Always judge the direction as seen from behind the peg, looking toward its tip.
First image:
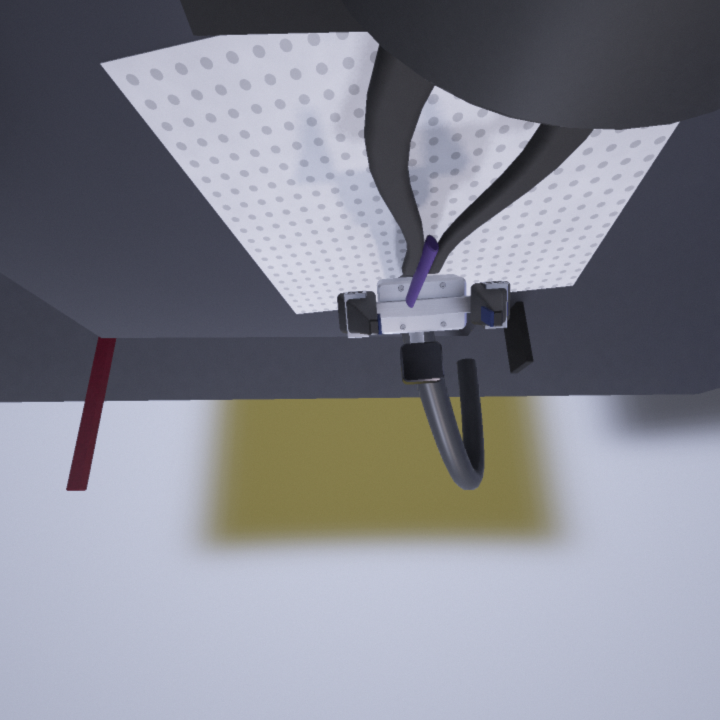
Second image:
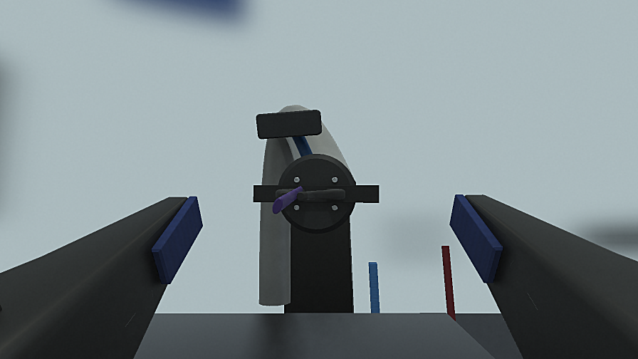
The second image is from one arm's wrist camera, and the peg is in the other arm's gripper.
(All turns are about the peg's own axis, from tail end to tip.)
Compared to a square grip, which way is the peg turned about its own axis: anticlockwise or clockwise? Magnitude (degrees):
Anticlockwise, 21°
